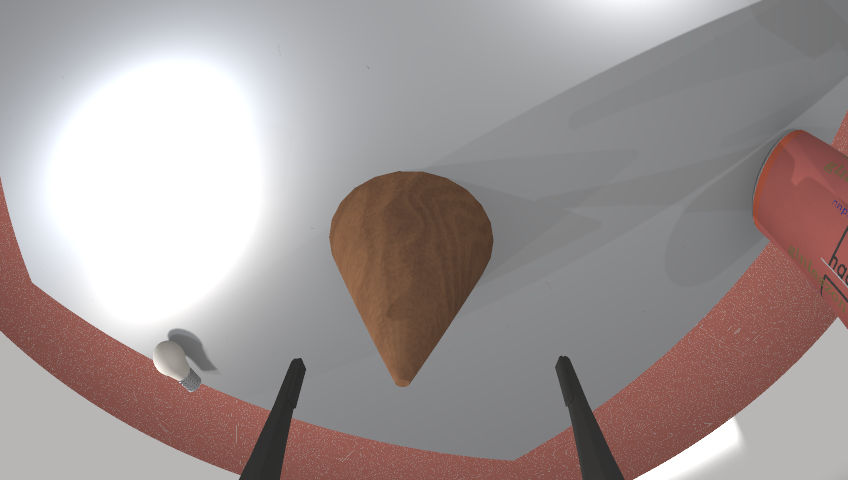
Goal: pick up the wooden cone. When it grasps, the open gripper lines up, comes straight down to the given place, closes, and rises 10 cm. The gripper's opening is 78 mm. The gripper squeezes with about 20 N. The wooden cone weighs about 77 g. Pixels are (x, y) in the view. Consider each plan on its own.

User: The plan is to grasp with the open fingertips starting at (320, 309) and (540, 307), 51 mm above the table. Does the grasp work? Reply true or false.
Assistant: false

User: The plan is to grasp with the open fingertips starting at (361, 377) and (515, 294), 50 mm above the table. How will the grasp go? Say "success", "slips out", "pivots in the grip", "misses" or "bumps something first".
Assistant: slips out
